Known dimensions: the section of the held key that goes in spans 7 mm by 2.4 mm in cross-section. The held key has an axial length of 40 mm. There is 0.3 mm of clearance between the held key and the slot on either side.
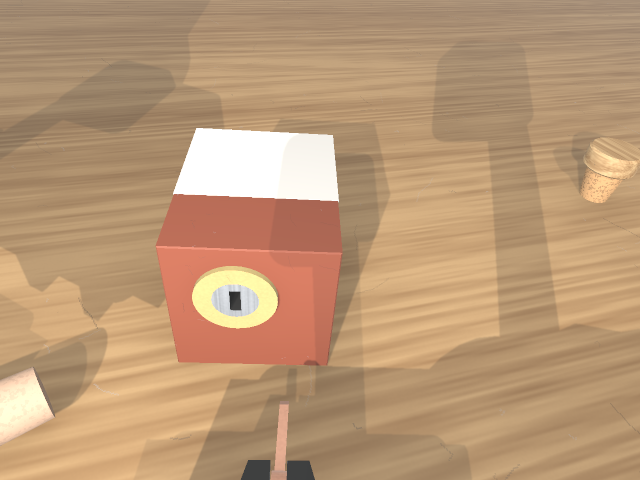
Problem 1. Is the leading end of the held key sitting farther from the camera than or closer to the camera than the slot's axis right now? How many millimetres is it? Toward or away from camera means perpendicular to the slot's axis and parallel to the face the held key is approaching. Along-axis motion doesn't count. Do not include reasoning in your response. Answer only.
17.3 mm farther
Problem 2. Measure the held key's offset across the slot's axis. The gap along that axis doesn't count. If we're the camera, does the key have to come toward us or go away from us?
toward us
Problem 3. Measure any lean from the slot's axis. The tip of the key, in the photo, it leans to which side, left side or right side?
right
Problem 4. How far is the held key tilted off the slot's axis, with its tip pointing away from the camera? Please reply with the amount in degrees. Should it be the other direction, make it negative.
6.8
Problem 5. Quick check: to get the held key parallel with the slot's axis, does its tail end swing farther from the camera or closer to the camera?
Farther
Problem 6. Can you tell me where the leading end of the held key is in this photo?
(284, 403)
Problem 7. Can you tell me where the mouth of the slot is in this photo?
(235, 300)
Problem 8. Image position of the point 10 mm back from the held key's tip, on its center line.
(282, 436)
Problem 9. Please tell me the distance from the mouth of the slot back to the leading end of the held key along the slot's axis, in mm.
19.7
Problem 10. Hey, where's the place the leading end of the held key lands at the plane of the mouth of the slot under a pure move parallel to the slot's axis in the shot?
(286, 344)
